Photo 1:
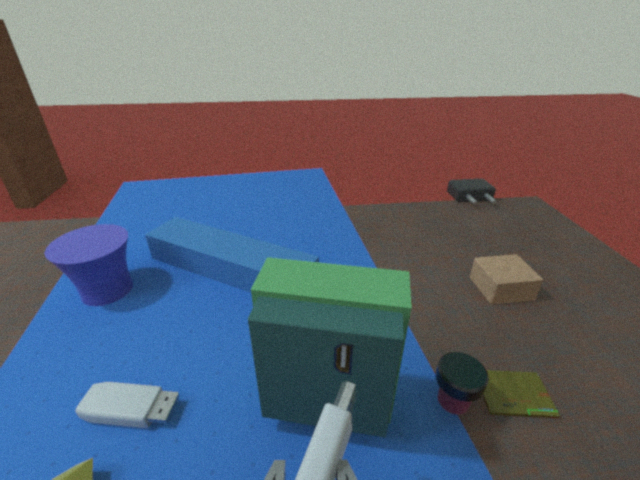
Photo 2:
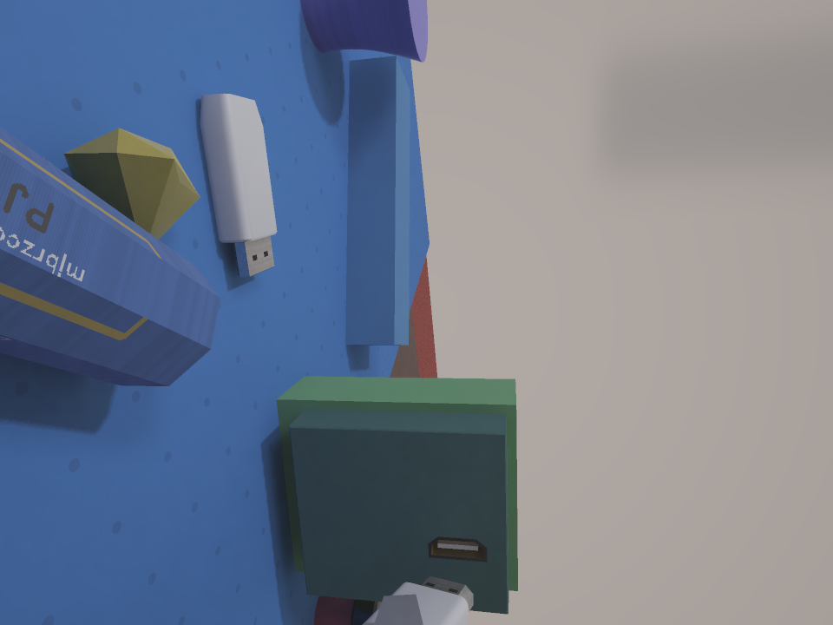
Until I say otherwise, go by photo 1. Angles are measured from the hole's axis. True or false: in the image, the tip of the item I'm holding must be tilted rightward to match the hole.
False
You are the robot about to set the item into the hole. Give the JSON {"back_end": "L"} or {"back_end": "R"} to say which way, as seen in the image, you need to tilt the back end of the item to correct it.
{"back_end": "R"}
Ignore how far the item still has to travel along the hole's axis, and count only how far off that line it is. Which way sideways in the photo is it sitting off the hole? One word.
right
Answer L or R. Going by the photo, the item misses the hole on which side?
R
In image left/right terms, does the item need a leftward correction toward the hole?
Yes
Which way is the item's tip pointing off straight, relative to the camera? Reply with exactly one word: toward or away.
toward
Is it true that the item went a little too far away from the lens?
Yes
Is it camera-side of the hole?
No.
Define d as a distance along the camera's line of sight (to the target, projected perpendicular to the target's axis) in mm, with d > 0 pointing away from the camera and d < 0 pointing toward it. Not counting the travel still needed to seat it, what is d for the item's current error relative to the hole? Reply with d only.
1
